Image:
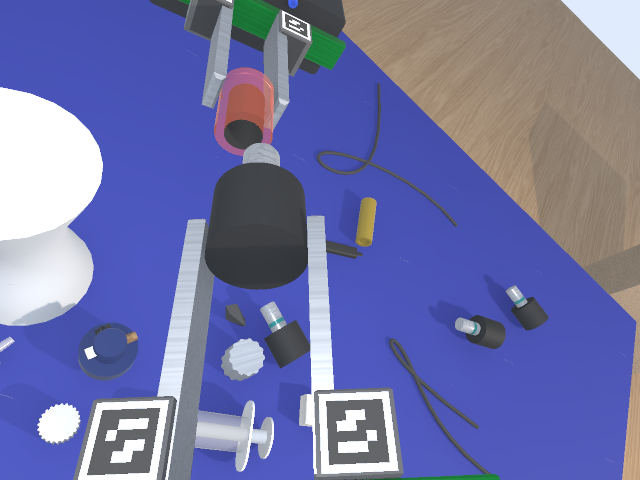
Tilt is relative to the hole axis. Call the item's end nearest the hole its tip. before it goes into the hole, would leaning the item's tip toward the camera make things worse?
no
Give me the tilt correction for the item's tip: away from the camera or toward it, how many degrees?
Toward the camera, 7°
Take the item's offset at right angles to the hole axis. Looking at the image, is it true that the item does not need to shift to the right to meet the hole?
Yes
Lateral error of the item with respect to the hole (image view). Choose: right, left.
Right
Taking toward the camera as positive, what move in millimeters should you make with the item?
-4 mm
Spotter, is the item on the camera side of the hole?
Yes
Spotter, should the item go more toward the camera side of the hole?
No
